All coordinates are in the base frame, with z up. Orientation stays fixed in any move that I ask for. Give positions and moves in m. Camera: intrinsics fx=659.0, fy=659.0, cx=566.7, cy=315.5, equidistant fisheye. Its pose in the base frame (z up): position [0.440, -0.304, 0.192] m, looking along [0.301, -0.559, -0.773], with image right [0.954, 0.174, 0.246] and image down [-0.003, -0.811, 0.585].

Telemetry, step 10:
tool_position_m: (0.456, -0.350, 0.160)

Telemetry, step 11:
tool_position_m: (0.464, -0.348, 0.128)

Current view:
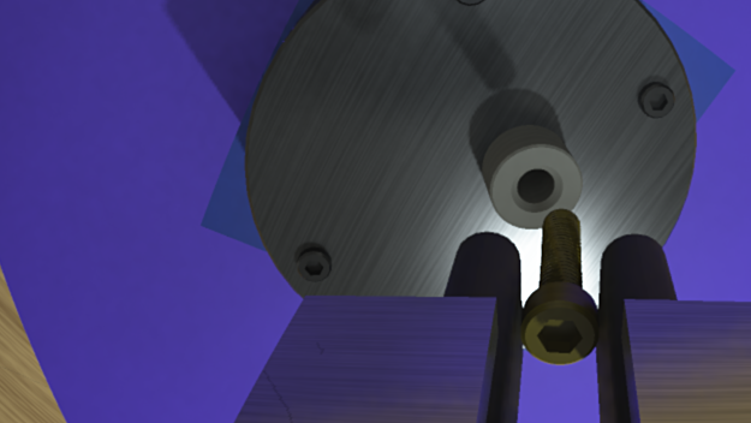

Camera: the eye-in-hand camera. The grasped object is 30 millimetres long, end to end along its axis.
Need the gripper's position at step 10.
(0.456, -0.350, 0.160)

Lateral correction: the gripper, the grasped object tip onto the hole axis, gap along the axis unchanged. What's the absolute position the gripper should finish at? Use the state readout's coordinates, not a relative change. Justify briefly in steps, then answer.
Now at (0.464, -0.348, 0.128)
Move by (-0.001, 0.000, 0.000)
x: 0.464 - 0.001 = 0.463
y: -0.348 + 0.000 = -0.348
z: 0.128 + 0.000 = 0.128
Answer: (0.463, -0.348, 0.128)
